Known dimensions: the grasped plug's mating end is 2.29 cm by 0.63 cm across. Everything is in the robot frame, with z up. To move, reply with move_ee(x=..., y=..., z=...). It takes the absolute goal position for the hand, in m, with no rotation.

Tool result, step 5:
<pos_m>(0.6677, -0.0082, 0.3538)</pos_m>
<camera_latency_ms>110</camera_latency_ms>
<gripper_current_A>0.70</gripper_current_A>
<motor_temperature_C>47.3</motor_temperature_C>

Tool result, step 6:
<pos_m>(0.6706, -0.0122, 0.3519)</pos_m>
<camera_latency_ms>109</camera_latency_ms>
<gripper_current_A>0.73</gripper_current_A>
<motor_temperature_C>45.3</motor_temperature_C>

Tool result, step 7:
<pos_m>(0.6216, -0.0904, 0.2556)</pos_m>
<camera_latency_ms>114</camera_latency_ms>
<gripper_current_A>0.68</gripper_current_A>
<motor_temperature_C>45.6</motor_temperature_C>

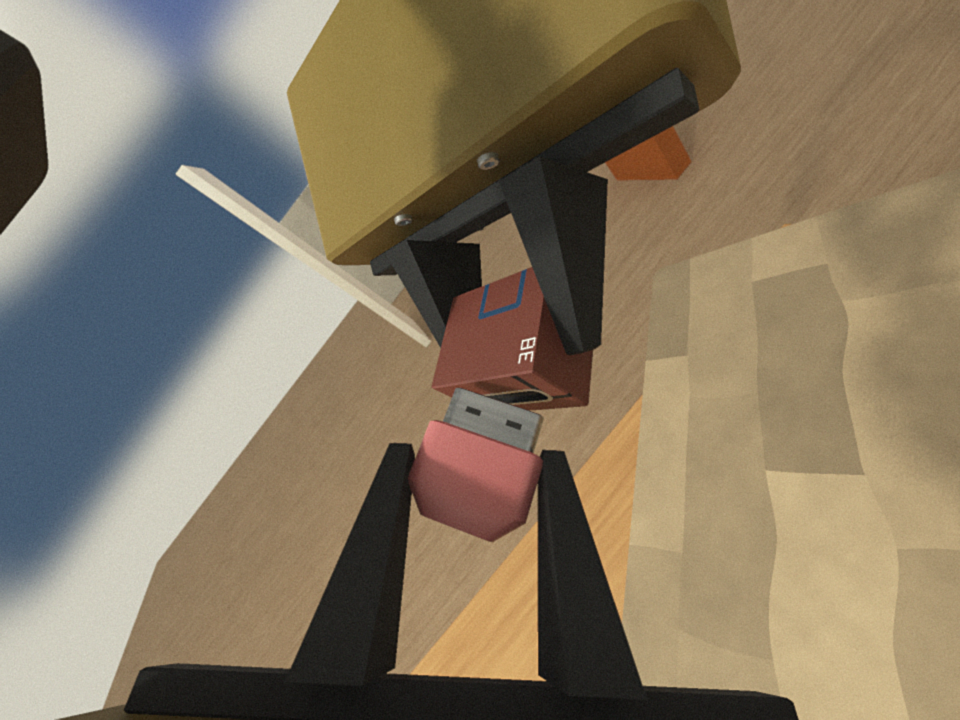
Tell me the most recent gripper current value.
0.68 A
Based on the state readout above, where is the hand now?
(0.6216, -0.0904, 0.2556)
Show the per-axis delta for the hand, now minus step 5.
(-0.0461, -0.0822, -0.0982)
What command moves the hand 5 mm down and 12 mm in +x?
move_ee(x=0.6336, y=-0.0904, z=0.2506)
